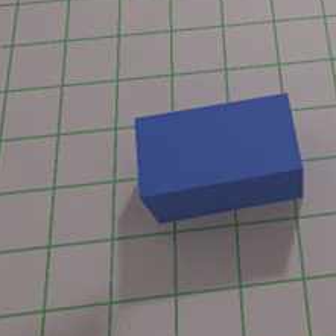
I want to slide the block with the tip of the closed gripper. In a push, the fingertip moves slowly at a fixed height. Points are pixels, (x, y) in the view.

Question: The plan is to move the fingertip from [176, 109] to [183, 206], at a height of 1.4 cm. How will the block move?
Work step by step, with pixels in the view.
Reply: In the view, it goes mostly down.
The center of mass is at [222, 159]. Projected to the push's height, it's at [224, 165].
The push's line passes left of the center of mass.
Pushing down, left of the center of mass, turns it counterclockwise.
Answer: It slides, and turns counterclockwise by about 50° (seen from above).
